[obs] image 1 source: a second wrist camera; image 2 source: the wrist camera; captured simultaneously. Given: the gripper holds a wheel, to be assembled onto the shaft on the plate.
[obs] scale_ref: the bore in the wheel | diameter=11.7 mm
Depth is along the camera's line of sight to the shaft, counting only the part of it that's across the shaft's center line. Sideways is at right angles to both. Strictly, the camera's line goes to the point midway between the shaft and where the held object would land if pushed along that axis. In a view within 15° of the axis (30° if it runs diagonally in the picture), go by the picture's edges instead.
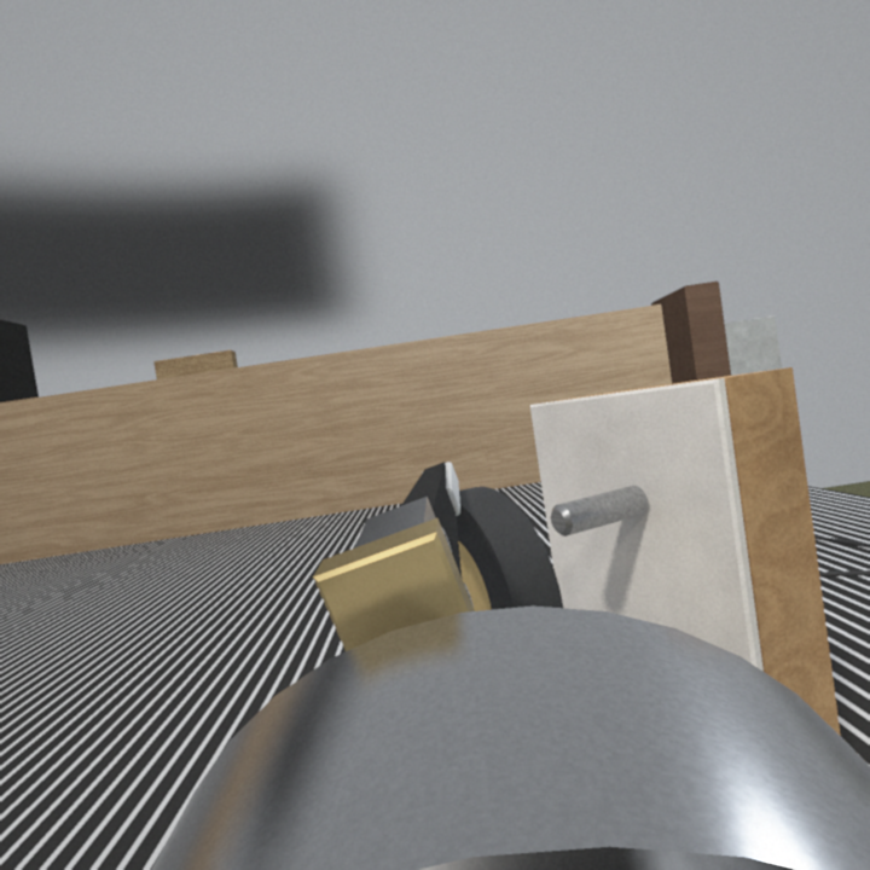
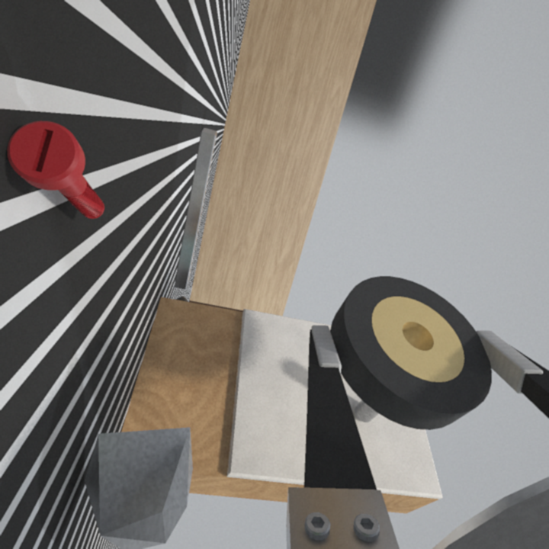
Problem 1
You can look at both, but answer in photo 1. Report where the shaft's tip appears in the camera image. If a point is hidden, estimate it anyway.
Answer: [557, 521]
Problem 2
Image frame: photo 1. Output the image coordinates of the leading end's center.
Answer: [500, 586]
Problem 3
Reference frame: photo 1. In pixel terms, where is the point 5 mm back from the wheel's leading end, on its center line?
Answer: [484, 591]
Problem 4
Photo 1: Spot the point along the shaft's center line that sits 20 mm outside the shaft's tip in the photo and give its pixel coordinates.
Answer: [499, 537]
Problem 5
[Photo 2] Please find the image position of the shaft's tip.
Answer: [395, 383]
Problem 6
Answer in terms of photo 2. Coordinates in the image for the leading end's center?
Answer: [398, 355]
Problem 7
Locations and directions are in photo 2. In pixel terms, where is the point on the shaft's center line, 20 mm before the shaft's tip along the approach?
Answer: [421, 359]
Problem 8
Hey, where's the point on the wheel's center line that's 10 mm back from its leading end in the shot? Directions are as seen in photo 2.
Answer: [412, 340]
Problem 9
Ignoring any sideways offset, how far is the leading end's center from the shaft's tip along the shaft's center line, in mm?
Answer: 23.6 mm
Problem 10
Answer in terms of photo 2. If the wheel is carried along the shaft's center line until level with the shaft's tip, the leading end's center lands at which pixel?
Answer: [369, 385]
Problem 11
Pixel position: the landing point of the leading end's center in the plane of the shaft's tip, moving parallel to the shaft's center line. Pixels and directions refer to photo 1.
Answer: [570, 565]
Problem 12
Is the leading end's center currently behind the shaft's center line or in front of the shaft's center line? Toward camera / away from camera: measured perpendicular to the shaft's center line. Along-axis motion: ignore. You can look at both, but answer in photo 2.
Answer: in front
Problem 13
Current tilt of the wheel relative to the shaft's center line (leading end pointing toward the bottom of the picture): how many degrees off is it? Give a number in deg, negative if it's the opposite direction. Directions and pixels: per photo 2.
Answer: 0
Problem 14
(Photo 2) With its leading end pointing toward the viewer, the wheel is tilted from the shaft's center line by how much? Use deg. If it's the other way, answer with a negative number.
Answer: 0
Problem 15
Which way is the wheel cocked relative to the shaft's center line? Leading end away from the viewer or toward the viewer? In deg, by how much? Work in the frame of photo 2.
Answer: 0 deg
